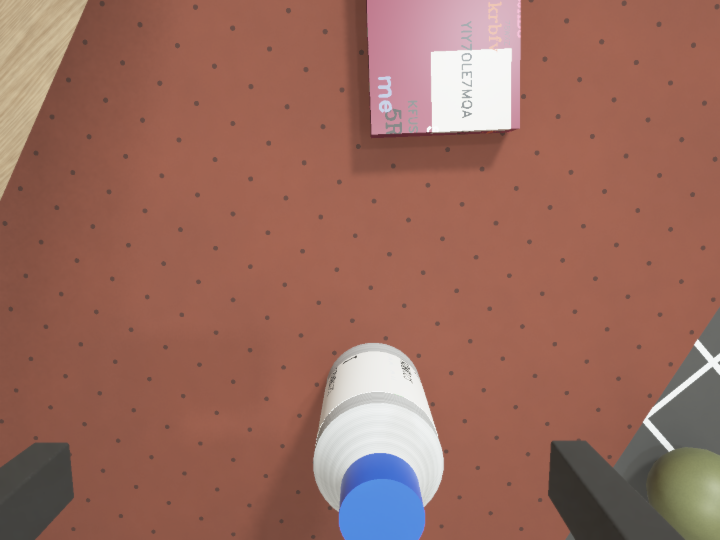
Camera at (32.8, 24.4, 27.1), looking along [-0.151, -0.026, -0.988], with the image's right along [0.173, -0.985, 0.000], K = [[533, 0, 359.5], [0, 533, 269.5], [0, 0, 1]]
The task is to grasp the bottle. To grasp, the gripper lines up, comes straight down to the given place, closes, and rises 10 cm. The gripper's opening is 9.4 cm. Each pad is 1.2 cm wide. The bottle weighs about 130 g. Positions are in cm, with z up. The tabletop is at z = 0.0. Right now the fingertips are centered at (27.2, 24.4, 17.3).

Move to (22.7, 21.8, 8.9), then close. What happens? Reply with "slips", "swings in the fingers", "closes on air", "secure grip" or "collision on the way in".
secure grip
